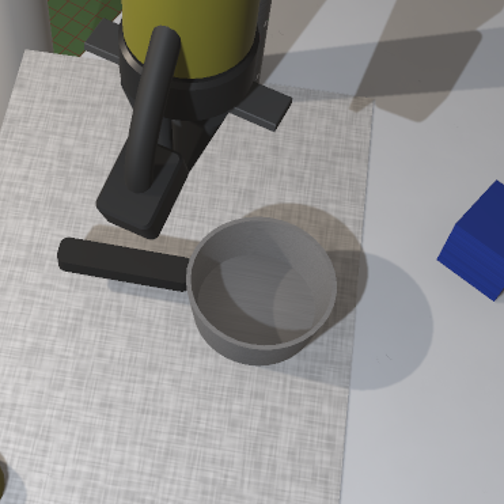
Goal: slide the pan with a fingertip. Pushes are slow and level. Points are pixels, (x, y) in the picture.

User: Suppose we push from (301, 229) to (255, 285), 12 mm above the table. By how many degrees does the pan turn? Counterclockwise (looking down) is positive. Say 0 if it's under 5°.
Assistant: 0

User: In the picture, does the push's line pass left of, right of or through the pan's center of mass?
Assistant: Through it

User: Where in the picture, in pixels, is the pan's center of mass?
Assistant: (246, 295)

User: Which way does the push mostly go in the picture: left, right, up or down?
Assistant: down
